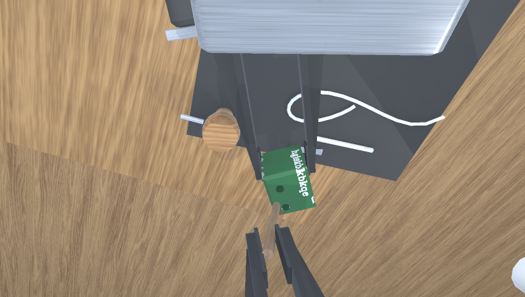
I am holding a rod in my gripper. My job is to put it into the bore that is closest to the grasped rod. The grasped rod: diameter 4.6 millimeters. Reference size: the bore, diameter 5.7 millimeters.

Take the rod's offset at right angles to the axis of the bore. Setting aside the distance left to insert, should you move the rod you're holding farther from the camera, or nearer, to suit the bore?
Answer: Nearer
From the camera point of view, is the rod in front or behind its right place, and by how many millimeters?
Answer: Behind, 3.1 mm
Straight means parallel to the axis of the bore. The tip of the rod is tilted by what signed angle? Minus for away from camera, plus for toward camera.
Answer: -24°
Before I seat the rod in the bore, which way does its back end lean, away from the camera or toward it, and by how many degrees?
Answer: Toward the camera, by 24 degrees.
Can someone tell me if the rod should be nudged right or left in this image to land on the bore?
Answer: It should be nudged right.
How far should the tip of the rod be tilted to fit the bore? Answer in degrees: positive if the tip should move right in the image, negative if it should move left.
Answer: -4°
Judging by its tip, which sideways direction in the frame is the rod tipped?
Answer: Right
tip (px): [276, 205]
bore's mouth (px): [279, 189]
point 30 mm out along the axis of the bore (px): [284, 221]
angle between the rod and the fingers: 27°
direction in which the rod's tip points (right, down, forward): [0.10, -0.09, 0.99]
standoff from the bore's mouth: 12.0 mm
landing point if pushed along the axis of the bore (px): [275, 193]
